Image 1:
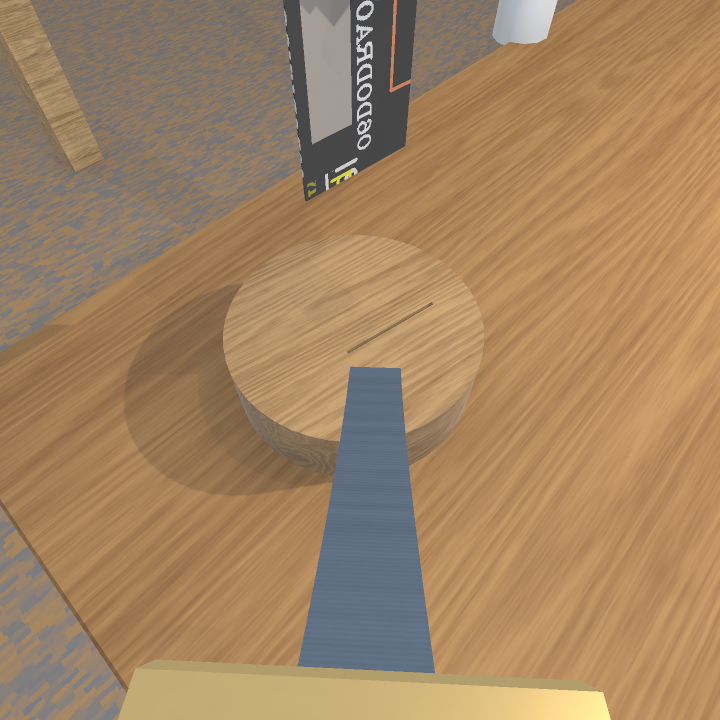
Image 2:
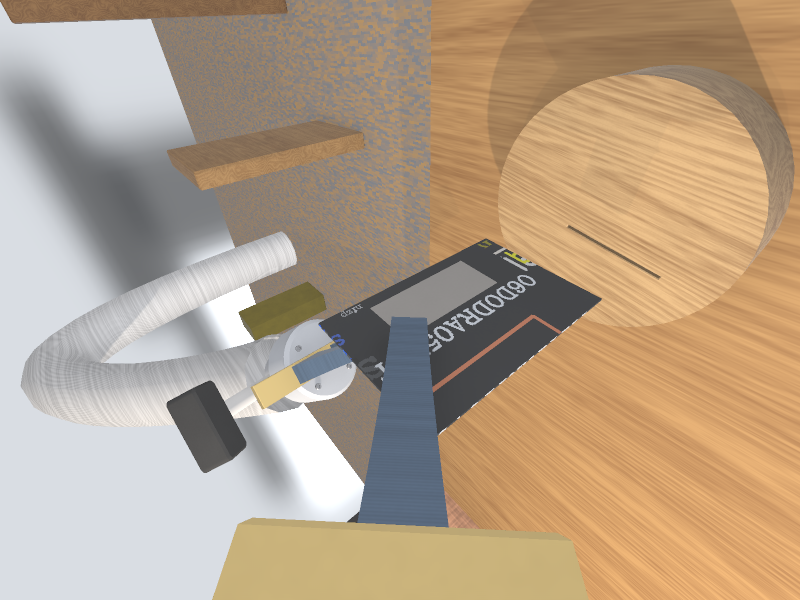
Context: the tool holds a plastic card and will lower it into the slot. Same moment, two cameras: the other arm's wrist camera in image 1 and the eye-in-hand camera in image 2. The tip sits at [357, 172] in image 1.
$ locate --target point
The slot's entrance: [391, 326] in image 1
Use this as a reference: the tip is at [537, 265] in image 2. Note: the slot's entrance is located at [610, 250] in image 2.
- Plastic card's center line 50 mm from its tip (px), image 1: [356, 37]
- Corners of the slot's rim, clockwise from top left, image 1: [347, 350], [429, 302], [431, 304], [349, 352]
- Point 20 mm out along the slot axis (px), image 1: [393, 300]
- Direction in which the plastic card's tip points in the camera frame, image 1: [0.00, 0.57, 0.82]
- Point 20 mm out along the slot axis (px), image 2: [591, 263]
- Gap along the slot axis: 78.3 mm
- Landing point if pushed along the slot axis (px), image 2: [627, 209]
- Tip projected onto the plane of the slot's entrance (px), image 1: [358, 300]

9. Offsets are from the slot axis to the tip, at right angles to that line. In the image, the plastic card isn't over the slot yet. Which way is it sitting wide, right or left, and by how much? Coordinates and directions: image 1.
Left, 17.5 mm

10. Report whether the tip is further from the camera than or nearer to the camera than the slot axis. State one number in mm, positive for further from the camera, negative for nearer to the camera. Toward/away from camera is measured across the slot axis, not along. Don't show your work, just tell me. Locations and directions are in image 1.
16.8

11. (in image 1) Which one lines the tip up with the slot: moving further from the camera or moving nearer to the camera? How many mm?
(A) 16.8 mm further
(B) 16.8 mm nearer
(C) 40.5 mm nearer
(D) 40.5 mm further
B

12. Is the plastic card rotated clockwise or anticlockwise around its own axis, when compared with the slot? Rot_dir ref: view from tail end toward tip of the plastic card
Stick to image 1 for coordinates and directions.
Anticlockwise

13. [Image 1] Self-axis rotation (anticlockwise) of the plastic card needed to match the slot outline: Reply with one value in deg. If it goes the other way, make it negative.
-6.9

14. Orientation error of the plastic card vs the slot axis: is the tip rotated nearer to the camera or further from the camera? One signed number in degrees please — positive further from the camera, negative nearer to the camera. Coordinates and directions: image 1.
0.0
